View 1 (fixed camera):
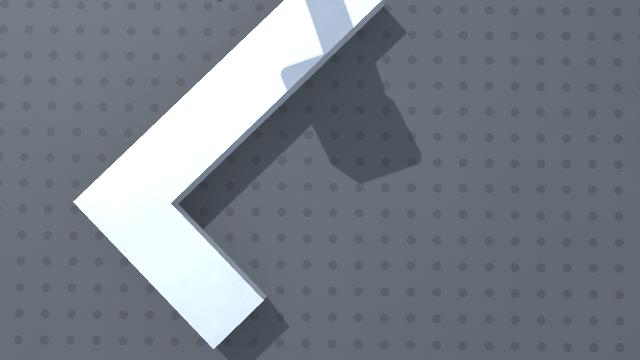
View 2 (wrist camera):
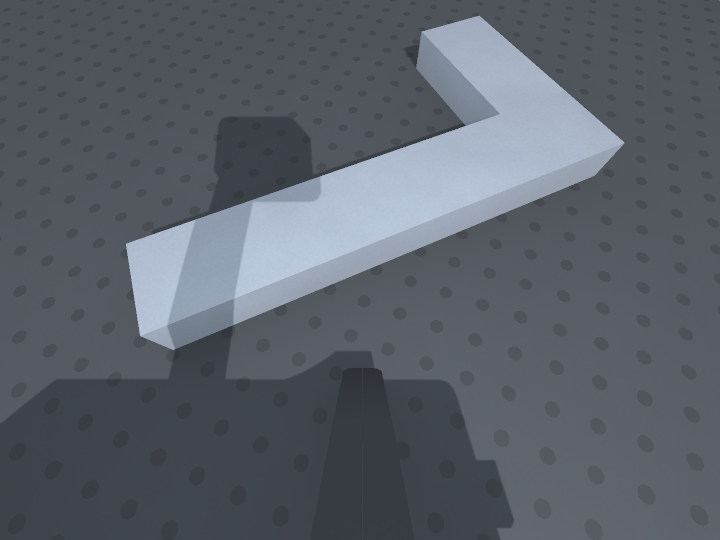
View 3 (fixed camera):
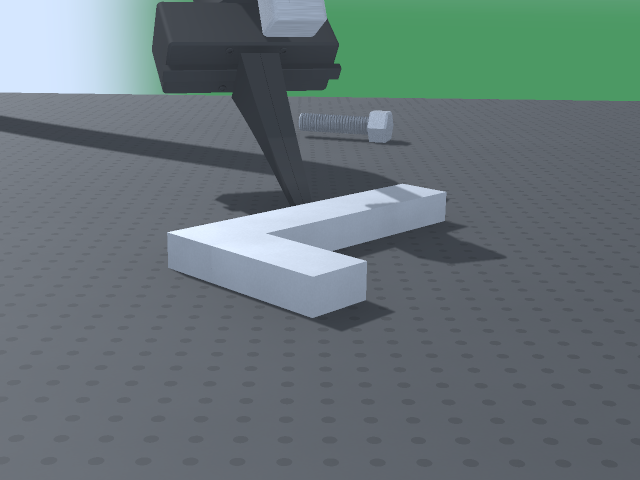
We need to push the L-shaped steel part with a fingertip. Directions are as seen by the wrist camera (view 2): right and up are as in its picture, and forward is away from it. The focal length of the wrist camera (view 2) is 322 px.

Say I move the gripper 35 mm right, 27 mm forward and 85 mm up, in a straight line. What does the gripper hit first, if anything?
The L-shaped steel part
